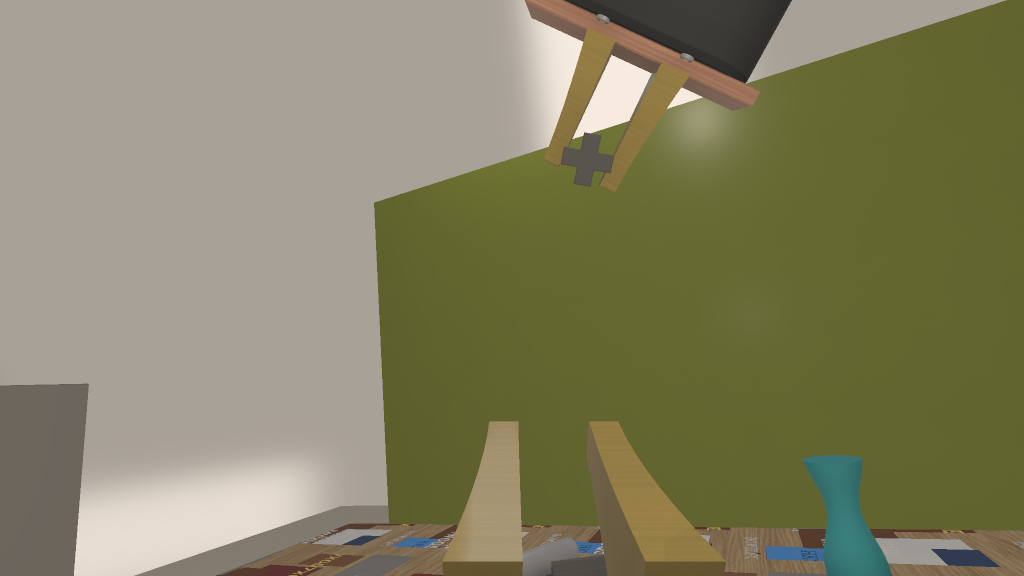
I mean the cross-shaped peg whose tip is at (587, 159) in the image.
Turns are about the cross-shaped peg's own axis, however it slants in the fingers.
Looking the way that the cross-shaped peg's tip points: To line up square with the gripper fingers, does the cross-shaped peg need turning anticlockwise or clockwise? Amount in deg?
14 degrees anticlockwise
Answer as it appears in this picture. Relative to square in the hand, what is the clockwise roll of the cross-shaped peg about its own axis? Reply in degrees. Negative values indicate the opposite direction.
-14
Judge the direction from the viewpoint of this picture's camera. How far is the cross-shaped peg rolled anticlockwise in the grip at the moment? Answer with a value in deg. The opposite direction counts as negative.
14
